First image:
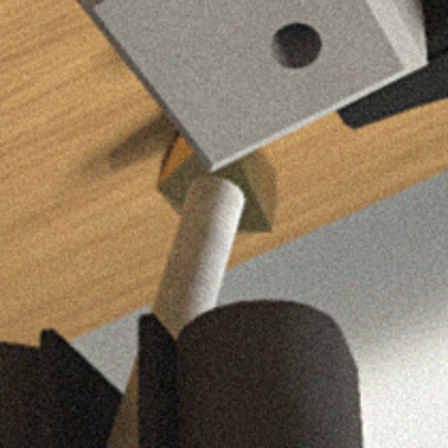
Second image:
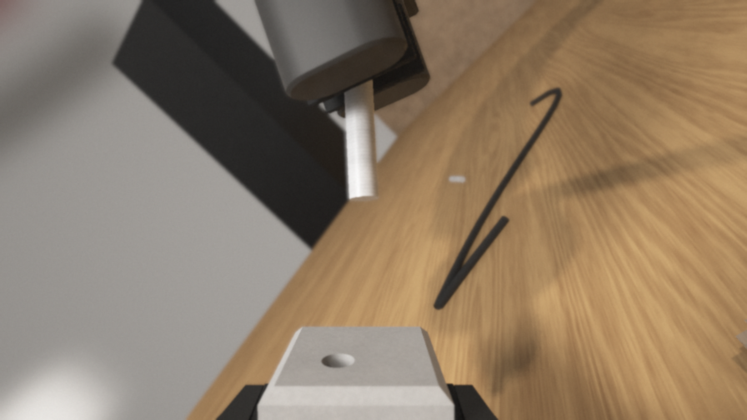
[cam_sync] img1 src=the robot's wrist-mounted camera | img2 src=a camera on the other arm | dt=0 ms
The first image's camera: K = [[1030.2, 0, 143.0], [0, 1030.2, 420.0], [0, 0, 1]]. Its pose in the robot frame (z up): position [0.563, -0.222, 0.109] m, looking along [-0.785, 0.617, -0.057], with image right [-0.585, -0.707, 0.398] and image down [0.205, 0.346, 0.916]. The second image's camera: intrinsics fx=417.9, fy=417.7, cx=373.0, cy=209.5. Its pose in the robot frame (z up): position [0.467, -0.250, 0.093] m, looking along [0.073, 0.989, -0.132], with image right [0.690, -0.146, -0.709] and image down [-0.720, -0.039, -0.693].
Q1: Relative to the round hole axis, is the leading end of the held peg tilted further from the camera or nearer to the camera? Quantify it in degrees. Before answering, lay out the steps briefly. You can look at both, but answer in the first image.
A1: Leading end at (216, 196)
10 mm back along its center line: (192, 274)
If it were straight, that would be at (208, 264)
The difference has a component of 13.3 px further from the camera
At about 7.76 px/mm, that's 13.3 / 7.76 = 1.7 mm
Its back end leans asin(1.7 / 10) = 10° that way, so its leading end points nearer to the camera
So: nearer, 10°
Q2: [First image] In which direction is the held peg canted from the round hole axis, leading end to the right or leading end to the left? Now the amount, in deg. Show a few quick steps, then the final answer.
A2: Leading end at (216, 196)
10 mm back along its center line: (192, 274)
If it were straight, that would be at (208, 264)
The difference has a component of 15.8 px to the left
At about 10.51 px/mm, that's 15.8 / 10.51 = 1.5 mm
Its back end leans asin(1.5 / 10) = 9° that way, so its leading end points to the right
So: right, 9°
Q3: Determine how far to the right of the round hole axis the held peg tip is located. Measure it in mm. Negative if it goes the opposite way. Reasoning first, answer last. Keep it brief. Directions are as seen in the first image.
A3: Leading end at (216, 196), round hole at (296, 46)
Gap along the axis ≈ 28.9 mm
Pushed straight in, it lands at (234, 38)
Its miss has a component of 62.0 px to the left
Scale that way ≈ 8.54 px/mm
Offset = 62.0 / 8.54 = 7.3 mm
So: -7.3
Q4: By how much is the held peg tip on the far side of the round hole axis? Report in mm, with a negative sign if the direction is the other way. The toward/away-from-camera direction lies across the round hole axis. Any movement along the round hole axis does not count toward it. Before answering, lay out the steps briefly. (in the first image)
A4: The first image: leading end at (216, 196), round hole at (296, 46)
The second image: leading end at (364, 198), round hole at (338, 360)
Let g be the gap along the axis, d the offset away from the first image's camera, and s the offset to the right in the first image
s ≈ -7.3 mm
In the first image it looks 14.2 mm out along the axis: 0.52 g + 0.85 d + 0.05 s = 14.2
In the second image it looks 28.5 mm out along the axis: 0.92 g + 0.26 d - 0.31 s = 28.5
Solving: g = 28.6 mm, d = -0.4 mm
So: -0.4
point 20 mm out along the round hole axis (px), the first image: (291, 150)
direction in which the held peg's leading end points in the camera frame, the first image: [0.26, -0.85, 0.45]
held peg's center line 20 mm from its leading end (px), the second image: (359, 98)
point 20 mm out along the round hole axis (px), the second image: (337, 250)
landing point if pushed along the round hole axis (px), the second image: (364, 348)
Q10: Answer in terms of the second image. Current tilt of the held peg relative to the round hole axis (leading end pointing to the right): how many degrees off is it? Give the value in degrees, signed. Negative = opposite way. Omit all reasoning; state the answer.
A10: 2
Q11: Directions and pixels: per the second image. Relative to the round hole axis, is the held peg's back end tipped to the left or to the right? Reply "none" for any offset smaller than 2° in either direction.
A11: left
